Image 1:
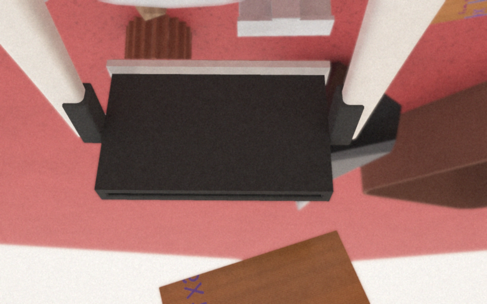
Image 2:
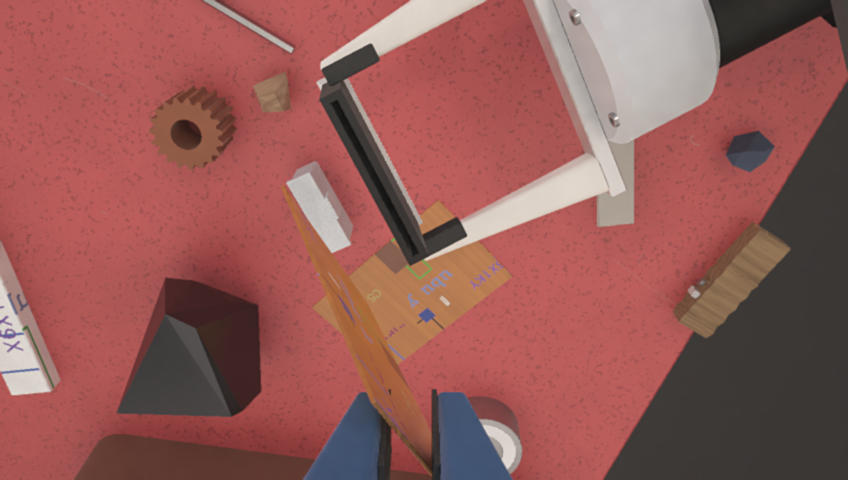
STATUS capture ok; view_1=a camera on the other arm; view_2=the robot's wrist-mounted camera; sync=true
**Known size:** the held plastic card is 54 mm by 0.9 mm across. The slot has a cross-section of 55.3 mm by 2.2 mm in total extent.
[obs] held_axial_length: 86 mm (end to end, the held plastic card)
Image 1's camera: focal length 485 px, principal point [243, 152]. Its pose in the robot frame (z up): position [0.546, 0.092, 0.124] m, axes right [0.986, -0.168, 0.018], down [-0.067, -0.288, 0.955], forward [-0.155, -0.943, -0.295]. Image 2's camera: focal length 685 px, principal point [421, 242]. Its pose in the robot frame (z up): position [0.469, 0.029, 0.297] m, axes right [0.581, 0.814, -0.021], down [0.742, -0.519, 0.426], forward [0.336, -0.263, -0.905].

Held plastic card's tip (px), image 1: [249, 258]
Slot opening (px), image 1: [214, 195]
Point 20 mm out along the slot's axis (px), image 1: [211, 273]
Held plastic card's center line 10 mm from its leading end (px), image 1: [260, 290]
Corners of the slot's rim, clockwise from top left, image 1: [107, 193], [321, 195], [320, 198], [109, 196]
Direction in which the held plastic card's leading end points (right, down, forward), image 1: [-0.30, -0.79, 0.53]
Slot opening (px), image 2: [376, 181]
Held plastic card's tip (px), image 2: [328, 250]
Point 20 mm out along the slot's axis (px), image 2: [380, 199]
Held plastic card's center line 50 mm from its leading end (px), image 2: [377, 357]
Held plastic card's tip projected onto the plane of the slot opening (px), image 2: [328, 238]
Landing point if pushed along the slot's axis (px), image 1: [249, 222]
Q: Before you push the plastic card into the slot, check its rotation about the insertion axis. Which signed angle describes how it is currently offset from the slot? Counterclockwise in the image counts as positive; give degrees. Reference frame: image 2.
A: +2°
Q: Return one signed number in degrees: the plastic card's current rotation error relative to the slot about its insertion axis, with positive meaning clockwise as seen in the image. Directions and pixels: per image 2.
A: -2
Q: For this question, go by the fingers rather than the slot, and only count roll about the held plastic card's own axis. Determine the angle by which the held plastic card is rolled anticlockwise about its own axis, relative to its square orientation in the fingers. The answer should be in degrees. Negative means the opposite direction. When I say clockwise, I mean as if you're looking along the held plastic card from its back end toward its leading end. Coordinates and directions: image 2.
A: 25
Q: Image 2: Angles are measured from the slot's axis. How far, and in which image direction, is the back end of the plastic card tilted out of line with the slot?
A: 14° to the right
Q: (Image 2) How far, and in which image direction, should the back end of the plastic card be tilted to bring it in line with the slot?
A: 14° to the left
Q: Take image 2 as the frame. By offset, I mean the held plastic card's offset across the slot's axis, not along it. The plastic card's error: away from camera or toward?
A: Away from the camera.
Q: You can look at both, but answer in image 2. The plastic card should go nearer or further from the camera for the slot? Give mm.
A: Nearer, 17.8 mm.
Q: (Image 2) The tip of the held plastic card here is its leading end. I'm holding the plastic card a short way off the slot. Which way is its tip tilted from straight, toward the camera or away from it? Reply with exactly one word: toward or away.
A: toward
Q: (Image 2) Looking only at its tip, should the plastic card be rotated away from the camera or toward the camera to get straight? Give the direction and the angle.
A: Away from the camera, 14°
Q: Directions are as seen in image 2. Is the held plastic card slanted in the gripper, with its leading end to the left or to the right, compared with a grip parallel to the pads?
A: Left
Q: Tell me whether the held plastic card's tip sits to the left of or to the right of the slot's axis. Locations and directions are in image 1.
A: Right
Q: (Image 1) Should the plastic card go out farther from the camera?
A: No
